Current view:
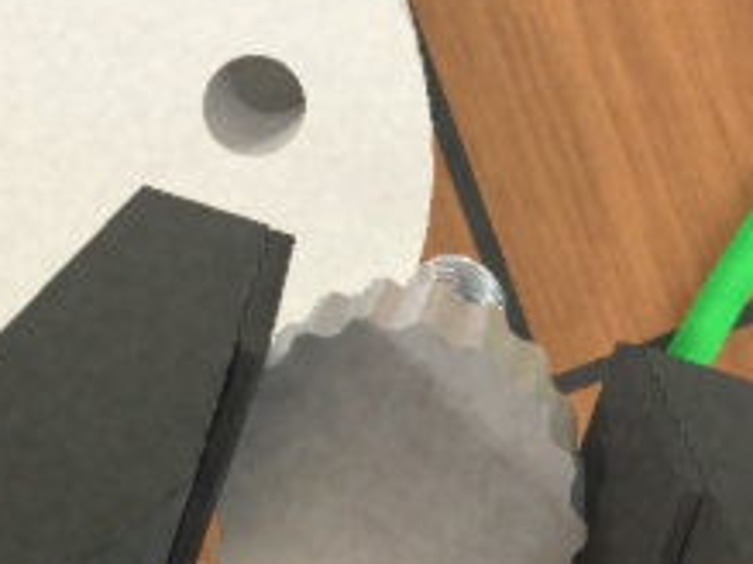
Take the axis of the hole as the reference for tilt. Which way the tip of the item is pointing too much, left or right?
It points too much to the right.

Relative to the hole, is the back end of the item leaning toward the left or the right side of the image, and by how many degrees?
Toward the left side, 11.3 degrees

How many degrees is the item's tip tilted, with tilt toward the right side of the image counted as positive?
11.3°

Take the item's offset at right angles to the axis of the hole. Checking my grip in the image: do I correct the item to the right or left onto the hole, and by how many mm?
Left, 21.6 mm

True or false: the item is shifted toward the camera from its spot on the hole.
False

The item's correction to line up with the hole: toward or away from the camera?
Toward

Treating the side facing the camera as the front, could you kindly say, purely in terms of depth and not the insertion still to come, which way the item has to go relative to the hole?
Toward the front
